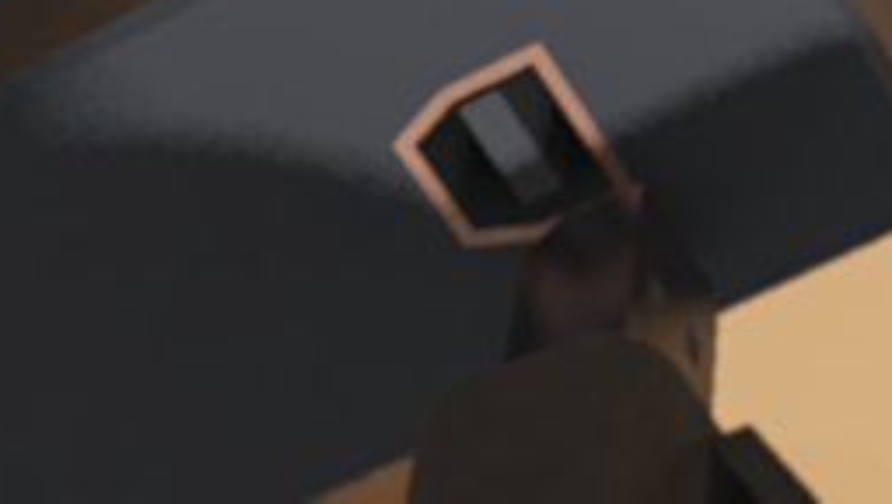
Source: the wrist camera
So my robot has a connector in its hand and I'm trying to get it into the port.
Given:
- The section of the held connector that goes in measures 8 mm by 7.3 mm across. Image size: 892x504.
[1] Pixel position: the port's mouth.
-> (509, 157)
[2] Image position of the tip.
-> (616, 263)
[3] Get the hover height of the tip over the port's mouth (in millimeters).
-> 2.1
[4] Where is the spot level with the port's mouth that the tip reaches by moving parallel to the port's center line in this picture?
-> (618, 237)
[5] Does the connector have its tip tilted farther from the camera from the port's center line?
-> no
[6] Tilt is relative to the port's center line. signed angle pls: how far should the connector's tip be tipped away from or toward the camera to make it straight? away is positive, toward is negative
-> +5.8°
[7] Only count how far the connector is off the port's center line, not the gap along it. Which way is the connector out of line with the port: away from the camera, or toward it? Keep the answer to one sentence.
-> It is out of line away from the camera.
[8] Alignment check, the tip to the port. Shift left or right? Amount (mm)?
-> 5.9 mm left
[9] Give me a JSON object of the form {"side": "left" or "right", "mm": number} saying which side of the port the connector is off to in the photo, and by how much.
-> {"side": "right", "mm": 5.9}
